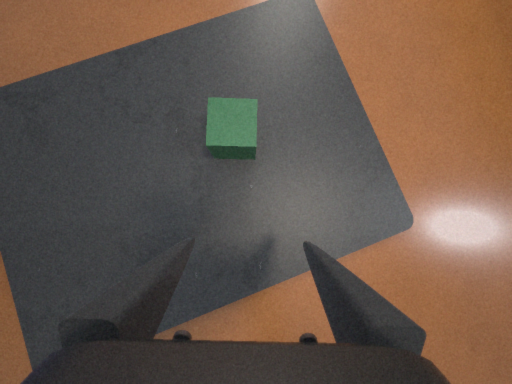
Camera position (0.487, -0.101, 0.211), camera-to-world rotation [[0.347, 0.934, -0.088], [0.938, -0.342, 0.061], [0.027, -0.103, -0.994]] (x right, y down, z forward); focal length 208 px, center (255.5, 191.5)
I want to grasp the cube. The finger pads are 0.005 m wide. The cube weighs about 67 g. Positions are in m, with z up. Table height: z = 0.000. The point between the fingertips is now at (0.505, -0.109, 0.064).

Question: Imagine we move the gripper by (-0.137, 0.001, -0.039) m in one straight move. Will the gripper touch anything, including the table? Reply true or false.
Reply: true

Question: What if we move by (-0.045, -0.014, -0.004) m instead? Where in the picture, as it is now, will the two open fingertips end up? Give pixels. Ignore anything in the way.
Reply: (157, 187) and (261, 191)

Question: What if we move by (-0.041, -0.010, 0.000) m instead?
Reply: (162, 190) and (268, 194)

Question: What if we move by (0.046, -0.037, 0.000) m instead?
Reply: (163, 327) and (277, 329)

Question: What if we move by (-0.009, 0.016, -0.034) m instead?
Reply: (220, 219) and (306, 222)
